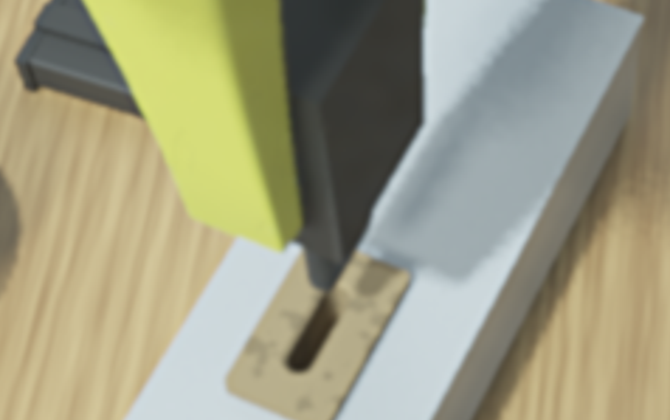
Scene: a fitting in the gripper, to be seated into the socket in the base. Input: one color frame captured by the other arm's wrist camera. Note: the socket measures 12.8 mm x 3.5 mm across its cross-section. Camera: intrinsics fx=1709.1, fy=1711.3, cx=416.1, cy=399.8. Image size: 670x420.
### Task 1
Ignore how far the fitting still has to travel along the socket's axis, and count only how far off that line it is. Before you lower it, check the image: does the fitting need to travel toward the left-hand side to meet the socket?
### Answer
Yes
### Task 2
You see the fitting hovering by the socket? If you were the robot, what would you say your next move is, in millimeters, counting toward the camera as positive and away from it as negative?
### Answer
+3.5 mm
